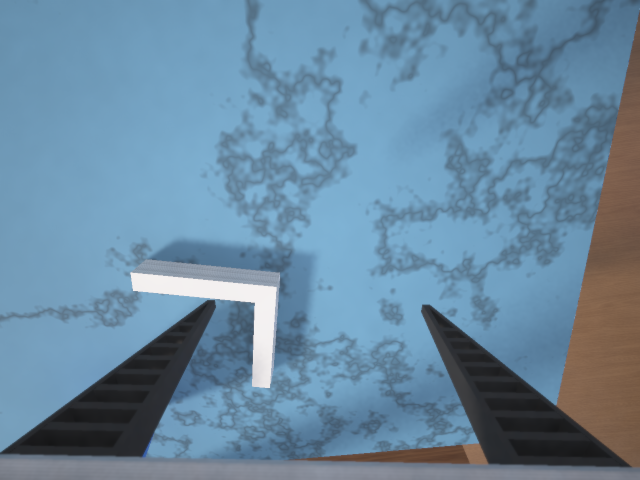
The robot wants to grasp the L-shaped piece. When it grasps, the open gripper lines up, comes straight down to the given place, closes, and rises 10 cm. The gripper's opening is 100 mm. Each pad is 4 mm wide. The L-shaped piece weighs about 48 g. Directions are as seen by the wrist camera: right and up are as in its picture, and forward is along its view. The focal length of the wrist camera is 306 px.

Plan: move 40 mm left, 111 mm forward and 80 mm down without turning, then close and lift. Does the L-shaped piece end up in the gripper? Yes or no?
Yes
